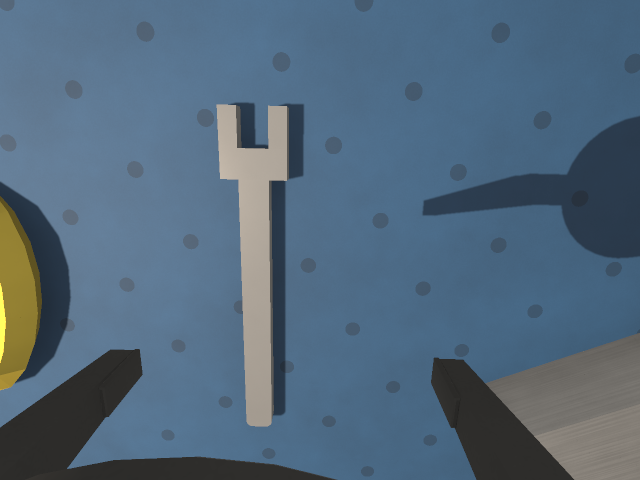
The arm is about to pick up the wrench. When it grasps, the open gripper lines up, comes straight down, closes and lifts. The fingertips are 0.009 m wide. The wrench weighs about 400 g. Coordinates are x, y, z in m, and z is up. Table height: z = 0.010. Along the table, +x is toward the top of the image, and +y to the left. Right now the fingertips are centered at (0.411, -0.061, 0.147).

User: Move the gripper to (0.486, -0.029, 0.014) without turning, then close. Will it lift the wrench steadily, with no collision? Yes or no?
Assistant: No

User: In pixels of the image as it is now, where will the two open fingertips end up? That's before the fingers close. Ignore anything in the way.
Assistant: (183, 121) and (325, 125)

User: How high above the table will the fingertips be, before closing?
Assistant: 0.004 m

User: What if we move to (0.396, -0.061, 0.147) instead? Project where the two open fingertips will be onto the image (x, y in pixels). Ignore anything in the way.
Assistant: (148, 405) and (428, 413)
